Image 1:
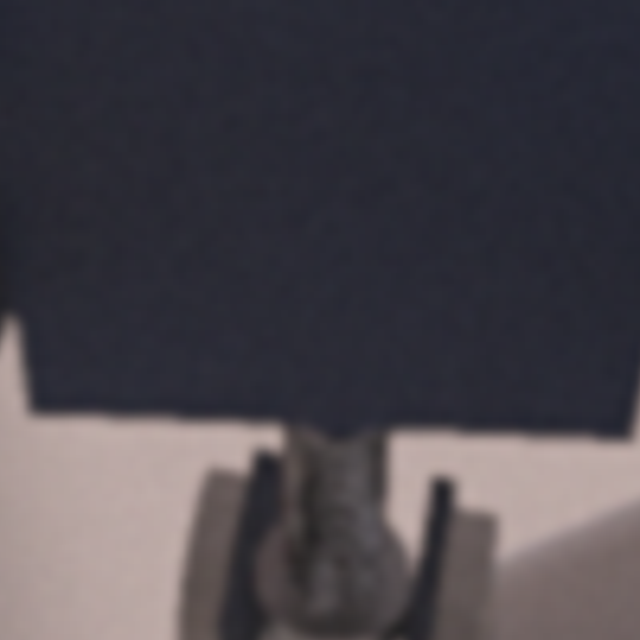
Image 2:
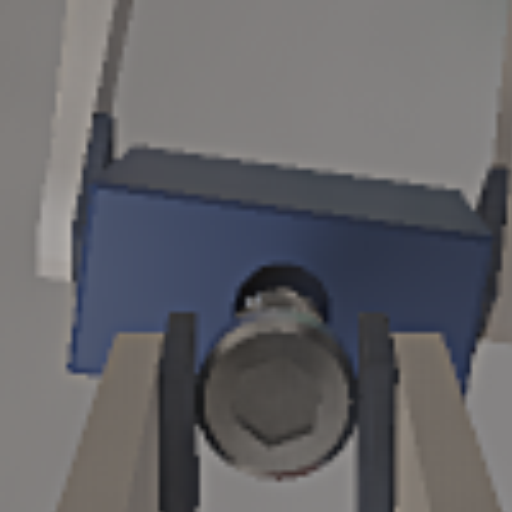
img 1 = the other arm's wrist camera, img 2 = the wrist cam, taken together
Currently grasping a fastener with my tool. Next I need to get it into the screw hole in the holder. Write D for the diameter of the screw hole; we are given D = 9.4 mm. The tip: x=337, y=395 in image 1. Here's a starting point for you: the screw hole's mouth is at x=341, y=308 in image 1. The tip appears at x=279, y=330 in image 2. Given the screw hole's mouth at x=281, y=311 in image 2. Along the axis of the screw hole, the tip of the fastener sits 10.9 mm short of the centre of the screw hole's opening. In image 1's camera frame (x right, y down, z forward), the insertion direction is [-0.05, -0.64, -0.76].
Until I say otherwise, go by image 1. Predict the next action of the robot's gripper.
It's lined up and straight, so push it straight in.
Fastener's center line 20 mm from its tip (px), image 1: x=334, y=535
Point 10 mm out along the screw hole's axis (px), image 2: x=280, y=329
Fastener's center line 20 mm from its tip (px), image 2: x=277, y=372
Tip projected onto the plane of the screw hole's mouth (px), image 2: x=281, y=311
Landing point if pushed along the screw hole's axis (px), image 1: x=340, y=308
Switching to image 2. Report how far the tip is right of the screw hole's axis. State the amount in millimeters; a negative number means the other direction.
0.0
